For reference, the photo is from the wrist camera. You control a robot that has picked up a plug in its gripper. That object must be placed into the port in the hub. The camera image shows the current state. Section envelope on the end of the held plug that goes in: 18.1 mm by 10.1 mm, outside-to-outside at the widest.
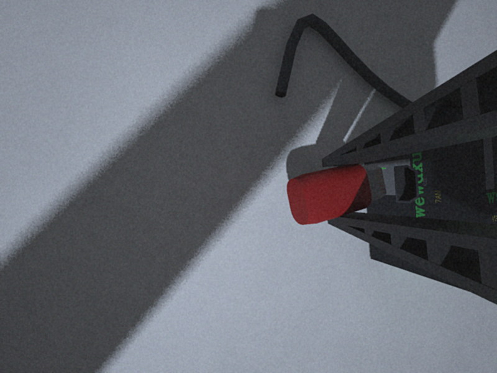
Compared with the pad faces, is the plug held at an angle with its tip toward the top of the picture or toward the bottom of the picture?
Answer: Up
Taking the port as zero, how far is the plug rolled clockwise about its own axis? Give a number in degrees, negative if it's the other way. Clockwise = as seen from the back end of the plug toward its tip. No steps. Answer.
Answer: -2.5
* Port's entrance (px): (406, 184)
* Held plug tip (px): (375, 181)
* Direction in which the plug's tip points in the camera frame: [0.92, -0.20, 0.34]
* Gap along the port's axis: 22.0 mm
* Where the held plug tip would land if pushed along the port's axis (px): (405, 178)
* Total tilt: 7.2°
